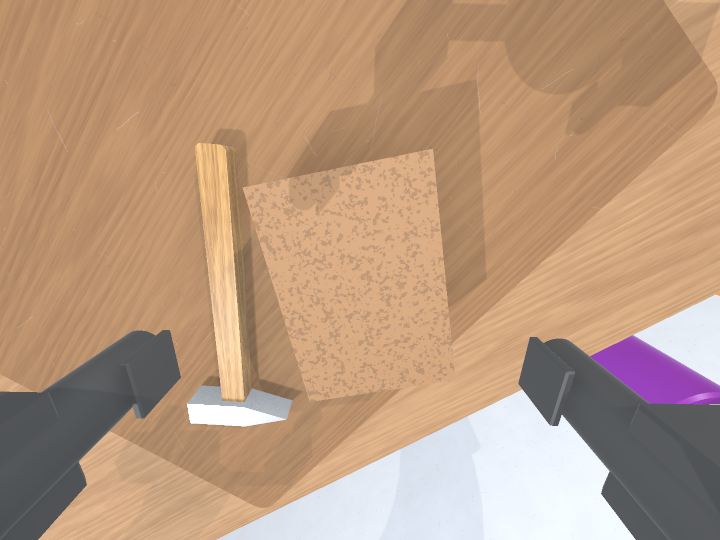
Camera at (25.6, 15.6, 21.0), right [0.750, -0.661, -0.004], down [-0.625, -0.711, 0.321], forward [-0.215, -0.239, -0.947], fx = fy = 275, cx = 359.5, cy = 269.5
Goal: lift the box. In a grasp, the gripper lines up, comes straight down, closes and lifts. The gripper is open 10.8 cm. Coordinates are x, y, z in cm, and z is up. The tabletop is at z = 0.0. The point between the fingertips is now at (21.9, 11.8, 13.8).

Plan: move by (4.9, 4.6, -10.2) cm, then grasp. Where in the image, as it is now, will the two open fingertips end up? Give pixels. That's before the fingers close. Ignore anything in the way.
(274, 150) and (458, 154)

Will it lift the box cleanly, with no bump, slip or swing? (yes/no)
no

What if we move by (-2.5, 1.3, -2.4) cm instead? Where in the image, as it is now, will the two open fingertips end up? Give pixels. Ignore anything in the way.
(149, 331) and (419, 336)

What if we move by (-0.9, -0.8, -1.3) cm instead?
(202, 358) and (494, 364)

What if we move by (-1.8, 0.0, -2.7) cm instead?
(190, 339) and (449, 344)

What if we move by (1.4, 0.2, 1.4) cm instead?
(168, 352) and (600, 360)

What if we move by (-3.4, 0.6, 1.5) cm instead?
(52, 440) and (434, 446)

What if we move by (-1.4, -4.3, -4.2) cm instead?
(282, 372) and (496, 376)

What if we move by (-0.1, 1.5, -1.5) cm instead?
(168, 303) and (473, 309)
